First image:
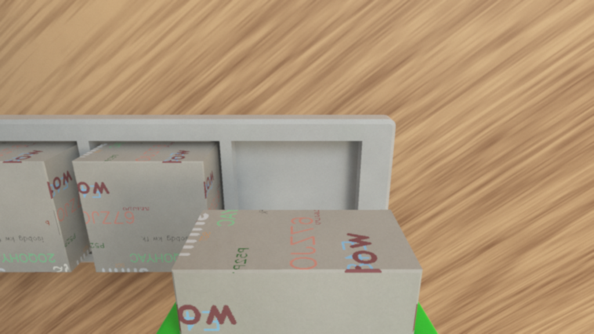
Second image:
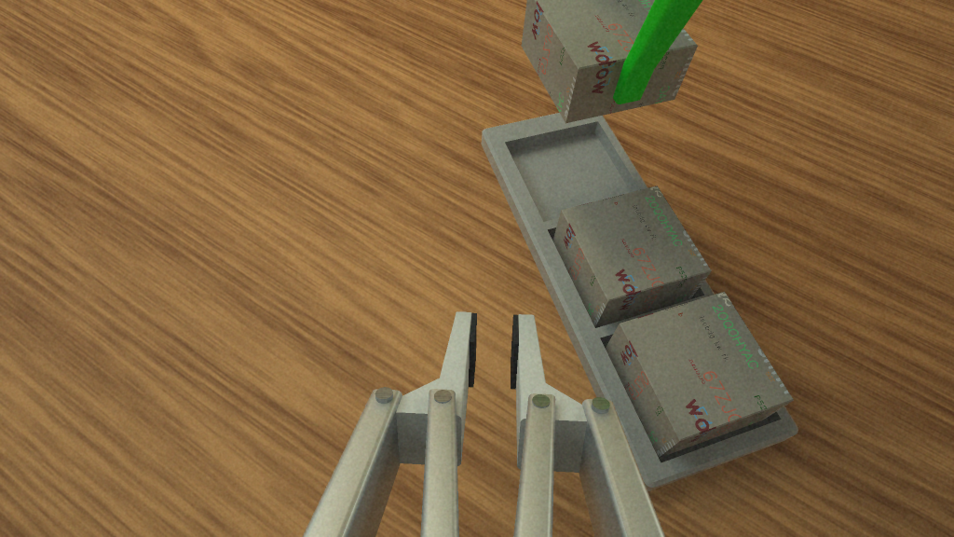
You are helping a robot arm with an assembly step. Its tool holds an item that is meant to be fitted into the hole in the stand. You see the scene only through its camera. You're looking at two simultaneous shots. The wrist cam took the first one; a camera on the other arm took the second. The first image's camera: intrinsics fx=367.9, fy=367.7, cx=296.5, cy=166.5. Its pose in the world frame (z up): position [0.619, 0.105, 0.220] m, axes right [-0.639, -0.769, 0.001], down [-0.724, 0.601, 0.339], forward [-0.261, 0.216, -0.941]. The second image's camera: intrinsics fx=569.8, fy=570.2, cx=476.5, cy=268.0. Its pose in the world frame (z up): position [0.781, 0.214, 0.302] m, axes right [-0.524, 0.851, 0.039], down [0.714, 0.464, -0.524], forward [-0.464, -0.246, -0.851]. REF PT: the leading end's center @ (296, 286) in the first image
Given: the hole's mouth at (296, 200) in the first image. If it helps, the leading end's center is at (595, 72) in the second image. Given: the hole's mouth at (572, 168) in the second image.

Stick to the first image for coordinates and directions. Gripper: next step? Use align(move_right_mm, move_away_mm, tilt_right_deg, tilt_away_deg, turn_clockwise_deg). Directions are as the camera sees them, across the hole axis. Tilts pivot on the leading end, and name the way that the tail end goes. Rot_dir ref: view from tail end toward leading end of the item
align(0.0, 1.6, 0, 0, 0)

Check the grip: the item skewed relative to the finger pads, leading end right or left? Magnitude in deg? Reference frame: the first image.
0 degrees
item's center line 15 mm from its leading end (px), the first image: (296, 321)
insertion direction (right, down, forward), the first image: [0.00, -0.34, 0.94]
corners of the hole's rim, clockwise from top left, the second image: (504, 142), (598, 121), (644, 196), (543, 221)
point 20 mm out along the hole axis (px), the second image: (579, 143)
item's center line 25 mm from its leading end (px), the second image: (608, 25)
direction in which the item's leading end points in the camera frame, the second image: [-0.04, 0.53, 0.85]
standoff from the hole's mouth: 0.0672 m
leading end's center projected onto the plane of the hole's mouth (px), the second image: (570, 169)
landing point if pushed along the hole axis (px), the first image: (296, 197)
